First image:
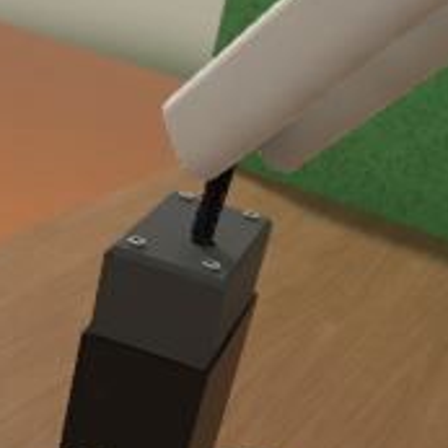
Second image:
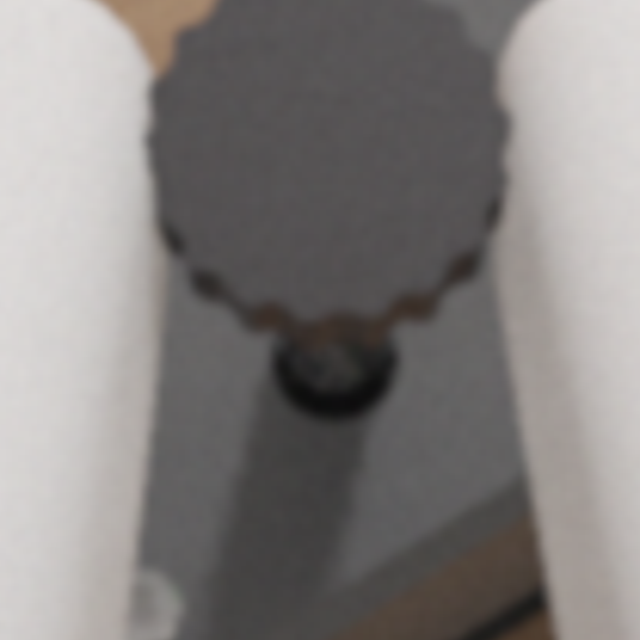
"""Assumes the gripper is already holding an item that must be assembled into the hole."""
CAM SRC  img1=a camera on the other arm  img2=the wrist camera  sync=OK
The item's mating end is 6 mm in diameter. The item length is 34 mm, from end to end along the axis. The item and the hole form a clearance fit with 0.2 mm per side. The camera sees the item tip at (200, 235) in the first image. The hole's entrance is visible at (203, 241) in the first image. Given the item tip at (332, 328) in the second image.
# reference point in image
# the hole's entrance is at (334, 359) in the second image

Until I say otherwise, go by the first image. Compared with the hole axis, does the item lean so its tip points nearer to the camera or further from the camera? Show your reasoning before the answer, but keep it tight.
If it were straight, the item would be seen about 70° from end-on
It's seen about 67° from end-on
Its tail end leans 70 - 67 = 3° nearer to the camera, so its tip points further from the camera
Answer: Further

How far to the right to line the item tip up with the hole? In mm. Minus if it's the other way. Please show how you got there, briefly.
Tip at (200, 235), hole at (203, 241)
Gap along the axis ≈ 1.1 mm
Pushed straight in, it lands at (199, 239)
Its miss has a component of 4.0 px to the left
Scale that way ≈ 4.21 px/mm
Offset = 4.0 / 4.21 = 1.0 mm
Answer: 1.0

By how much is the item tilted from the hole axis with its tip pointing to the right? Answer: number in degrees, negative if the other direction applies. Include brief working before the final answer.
Tip at (200, 235)
10 mm back along its center line: (213, 197)
If it were straight, that would be at (210, 195)
The difference has a component of 2.9 px to the right
At about 4.32 px/mm, that's 2.9 / 4.32 = 0.7 mm
Its tail end leans asin(0.7 / 10) = 4° that way, so its tip points to the left
Answer: -4

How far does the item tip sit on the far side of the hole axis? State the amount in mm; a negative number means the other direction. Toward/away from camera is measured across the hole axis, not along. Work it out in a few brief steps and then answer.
The first image: tip at (200, 235), hole at (203, 241)
The second image: tip at (332, 328), hole at (334, 359)
Let g be the gap along the axis, d the offset away from the first image's camera, and s the offset to the right in the first image
s ≈ -1.0 mm
In the first image it looks 1.3 mm out along the axis: 0.94 g + 0.34 d = 1.3
In the second image it looks 0.0 mm across the axis (right is positive): 0.75 d + 0.66 s = 0.0
Solving: g = 1.1 mm, d = 0.9 mm
Answer: 0.9

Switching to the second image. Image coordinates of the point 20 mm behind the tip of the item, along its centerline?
(329, 226)

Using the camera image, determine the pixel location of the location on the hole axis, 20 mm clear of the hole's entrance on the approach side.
(331, 221)

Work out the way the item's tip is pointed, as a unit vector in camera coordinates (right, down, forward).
[0.05, 0.39, 0.92]

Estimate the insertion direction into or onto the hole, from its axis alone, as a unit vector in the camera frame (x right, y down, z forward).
[0.04, 0.47, 0.88]

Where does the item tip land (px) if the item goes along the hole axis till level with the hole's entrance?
(333, 335)
